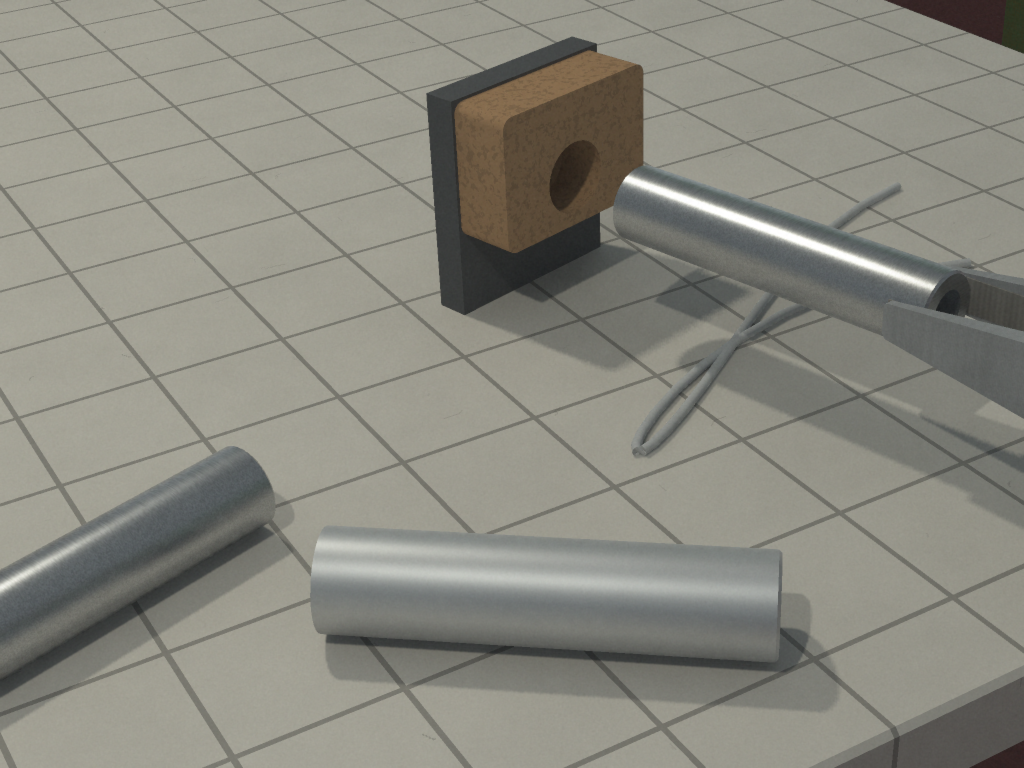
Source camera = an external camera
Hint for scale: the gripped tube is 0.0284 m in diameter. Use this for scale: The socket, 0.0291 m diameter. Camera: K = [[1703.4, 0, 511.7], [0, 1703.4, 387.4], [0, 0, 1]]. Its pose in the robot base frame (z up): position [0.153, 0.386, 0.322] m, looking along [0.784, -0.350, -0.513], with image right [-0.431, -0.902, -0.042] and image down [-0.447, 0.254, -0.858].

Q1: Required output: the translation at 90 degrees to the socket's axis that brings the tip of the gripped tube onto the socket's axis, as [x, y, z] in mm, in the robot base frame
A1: [1.6, -4.4, -1.6]
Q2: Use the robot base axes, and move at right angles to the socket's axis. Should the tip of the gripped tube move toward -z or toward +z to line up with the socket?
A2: -z
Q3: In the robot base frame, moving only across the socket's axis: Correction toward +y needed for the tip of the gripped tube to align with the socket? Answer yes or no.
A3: No
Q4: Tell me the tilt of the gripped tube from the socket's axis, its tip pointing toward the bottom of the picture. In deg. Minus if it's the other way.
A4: -0.1
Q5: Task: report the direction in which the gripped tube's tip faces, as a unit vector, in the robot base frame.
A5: [0.94, 0.33, 0.00]
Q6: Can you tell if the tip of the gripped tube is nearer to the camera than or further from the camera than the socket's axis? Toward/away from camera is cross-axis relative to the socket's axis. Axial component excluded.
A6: Nearer
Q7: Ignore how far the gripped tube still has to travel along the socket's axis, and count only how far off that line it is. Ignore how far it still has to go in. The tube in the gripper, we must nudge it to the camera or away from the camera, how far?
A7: Away from the camera, 4.8 mm.
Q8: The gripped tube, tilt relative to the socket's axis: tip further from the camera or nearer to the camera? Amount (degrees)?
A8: Further, 0.1°
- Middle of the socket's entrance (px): (575, 177)
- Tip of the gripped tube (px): (638, 202)
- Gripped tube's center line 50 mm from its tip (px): (745, 240)
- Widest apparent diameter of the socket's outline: 76 px
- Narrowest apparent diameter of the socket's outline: 47 px
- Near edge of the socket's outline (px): (552, 168)
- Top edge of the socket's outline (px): (588, 141)
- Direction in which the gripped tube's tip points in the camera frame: [-0.71, -0.34, 0.62]
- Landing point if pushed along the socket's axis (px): (567, 177)
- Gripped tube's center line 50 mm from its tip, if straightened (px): (745, 240)
